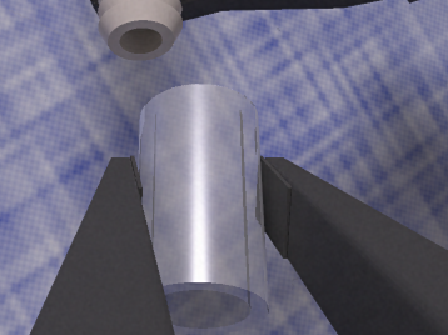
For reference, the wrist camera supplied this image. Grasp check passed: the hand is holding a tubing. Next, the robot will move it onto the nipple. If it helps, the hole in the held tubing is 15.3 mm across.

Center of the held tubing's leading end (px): (198, 119)
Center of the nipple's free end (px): (140, 41)
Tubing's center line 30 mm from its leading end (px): (199, 273)
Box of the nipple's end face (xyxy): [107, 20, 174, 60]
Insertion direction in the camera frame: [0.00, -0.88, 0.47]
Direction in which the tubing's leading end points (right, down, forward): [0.07, -0.84, 0.53]
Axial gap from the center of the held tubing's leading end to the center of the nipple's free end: 10.4 mm
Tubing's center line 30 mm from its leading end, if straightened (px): (211, 279)
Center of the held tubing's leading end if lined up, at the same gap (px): (143, 91)
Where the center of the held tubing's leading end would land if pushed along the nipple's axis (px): (194, 70)
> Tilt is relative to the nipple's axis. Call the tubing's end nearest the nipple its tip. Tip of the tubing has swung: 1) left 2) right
2
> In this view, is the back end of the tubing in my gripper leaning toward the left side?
Yes
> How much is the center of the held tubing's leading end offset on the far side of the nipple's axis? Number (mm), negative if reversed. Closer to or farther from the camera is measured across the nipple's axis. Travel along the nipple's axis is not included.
+10.2
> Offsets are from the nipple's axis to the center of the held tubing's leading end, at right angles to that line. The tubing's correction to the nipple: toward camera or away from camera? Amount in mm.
Toward camera, 10.2 mm.
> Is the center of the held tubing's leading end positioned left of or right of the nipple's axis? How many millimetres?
Right, 9.2 mm
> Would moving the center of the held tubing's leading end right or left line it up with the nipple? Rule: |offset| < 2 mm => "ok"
Left
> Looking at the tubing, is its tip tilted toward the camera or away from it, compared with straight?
away
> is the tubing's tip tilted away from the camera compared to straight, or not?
yes
